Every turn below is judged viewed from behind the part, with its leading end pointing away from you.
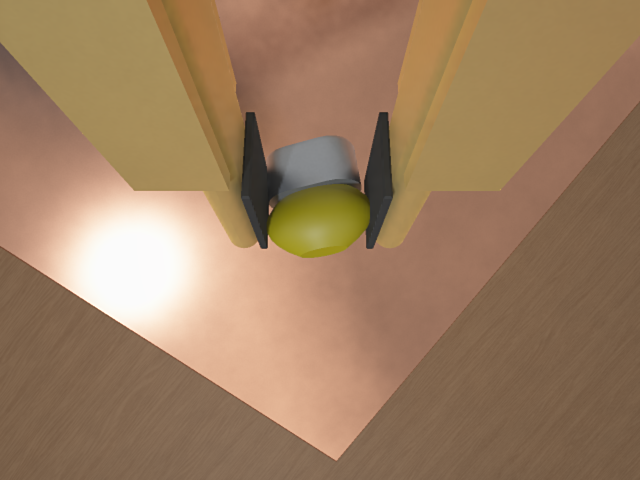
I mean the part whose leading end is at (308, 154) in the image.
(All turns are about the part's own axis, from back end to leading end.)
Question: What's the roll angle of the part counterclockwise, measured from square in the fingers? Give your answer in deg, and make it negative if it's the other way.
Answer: +15.6
